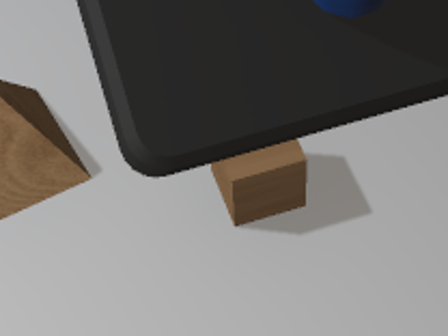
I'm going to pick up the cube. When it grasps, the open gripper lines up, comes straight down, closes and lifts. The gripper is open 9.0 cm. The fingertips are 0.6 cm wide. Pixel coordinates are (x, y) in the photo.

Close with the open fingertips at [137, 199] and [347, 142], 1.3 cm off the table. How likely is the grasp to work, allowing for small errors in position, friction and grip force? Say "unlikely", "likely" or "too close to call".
likely
